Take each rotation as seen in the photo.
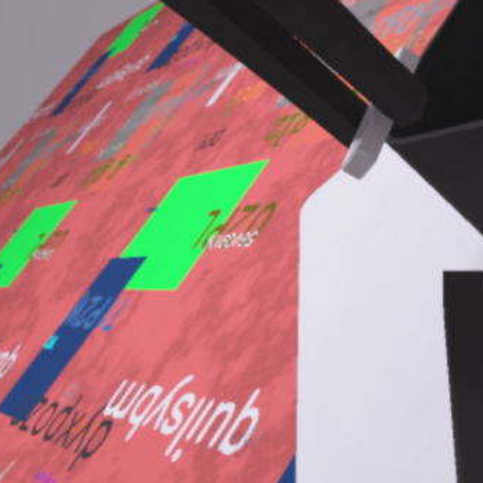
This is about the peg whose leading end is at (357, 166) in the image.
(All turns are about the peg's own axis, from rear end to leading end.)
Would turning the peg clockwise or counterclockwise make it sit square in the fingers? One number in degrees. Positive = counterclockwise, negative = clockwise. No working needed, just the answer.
-18.3
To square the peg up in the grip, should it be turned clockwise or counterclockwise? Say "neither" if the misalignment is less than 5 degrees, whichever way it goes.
Clockwise
